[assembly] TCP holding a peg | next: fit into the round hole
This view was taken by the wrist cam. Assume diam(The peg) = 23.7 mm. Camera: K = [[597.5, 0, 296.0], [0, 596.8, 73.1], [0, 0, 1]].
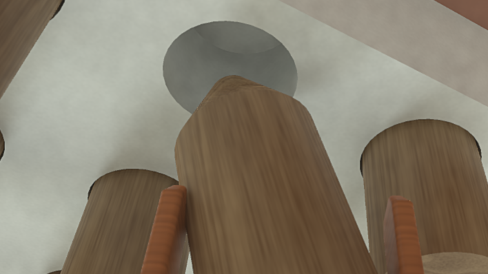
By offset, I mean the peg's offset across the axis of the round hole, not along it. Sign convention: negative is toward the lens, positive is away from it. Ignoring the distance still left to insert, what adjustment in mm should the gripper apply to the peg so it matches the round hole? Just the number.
-2.0
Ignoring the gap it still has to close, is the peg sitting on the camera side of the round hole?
No
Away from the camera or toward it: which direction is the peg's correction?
Toward the camera.
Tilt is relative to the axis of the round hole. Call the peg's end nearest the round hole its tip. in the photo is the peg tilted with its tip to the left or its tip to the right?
left
